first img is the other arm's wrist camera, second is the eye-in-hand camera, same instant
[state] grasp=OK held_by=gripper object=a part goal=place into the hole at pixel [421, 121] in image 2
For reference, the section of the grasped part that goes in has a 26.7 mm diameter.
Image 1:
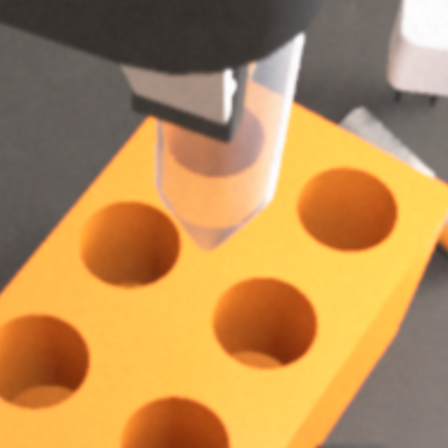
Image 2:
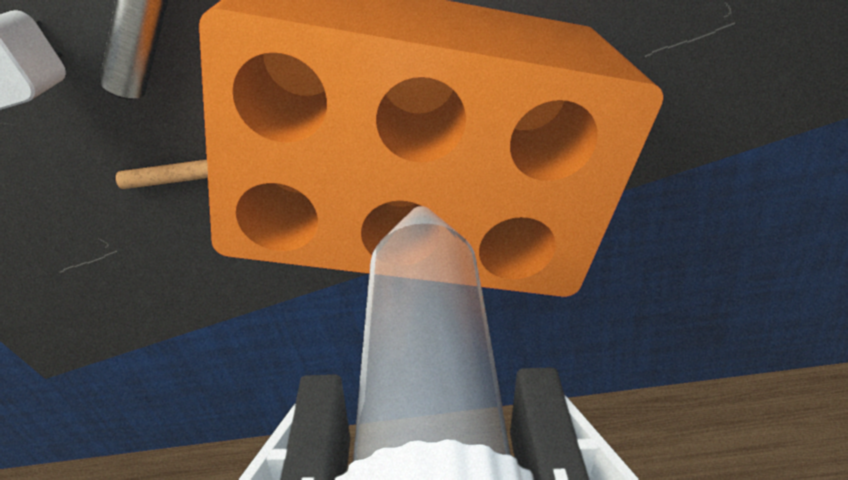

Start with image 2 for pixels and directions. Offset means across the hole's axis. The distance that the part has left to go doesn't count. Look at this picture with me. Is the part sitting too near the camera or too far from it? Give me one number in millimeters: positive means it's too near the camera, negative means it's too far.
-18.1 mm
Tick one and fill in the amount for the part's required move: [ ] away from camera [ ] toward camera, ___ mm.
Toward camera, 18.1 mm
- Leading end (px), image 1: (207, 239)
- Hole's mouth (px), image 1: (265, 322)
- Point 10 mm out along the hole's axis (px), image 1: (269, 302)
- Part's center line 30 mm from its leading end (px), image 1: (216, 159)
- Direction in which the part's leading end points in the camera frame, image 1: [-0.01, 0.36, 0.93]
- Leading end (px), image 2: (421, 216)
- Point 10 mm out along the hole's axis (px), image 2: (421, 135)
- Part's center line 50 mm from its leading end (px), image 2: (426, 343)
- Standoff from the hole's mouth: 25.7 mm
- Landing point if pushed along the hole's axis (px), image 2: (419, 173)
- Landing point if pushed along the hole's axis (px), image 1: (201, 296)
